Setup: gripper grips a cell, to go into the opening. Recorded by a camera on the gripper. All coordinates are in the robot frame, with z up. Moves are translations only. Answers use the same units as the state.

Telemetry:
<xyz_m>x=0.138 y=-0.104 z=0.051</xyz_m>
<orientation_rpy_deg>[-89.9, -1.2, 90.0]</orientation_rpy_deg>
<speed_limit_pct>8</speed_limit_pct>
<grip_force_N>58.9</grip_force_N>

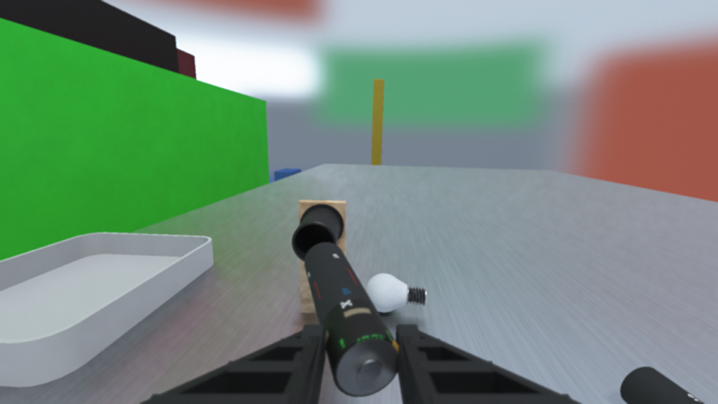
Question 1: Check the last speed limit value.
8%

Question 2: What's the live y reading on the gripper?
-0.104
